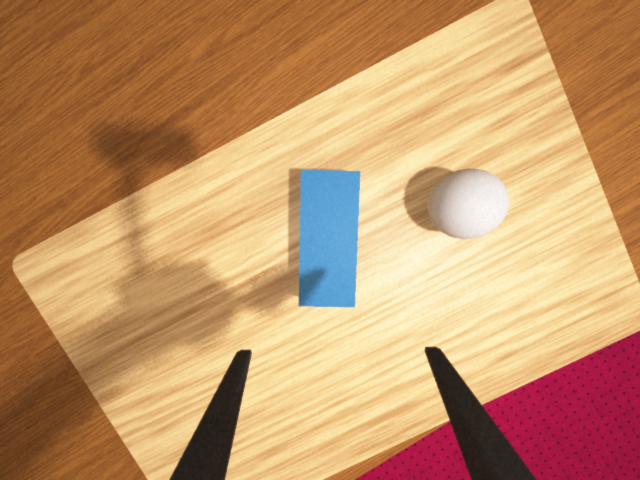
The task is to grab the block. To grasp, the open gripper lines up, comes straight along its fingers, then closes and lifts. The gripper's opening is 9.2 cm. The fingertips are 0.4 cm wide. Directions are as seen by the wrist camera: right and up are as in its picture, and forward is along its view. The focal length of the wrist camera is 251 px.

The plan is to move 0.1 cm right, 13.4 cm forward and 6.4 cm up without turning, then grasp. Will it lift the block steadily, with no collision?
Yes.

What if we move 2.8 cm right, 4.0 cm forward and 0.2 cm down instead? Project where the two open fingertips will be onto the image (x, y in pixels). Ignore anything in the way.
(308, 328) and (441, 326)

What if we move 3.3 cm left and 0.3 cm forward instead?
(191, 349) and (361, 346)

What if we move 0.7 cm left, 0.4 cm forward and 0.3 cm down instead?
(241, 353) and (409, 350)

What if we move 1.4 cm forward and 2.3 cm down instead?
(258, 379) and (414, 376)

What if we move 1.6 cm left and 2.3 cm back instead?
(200, 374) and (410, 371)

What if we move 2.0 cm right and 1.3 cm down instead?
(290, 375) and (463, 372)

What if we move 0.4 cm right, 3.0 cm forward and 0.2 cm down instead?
(269, 334) and (411, 331)

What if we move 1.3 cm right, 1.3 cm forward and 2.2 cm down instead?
(279, 379) and (437, 376)
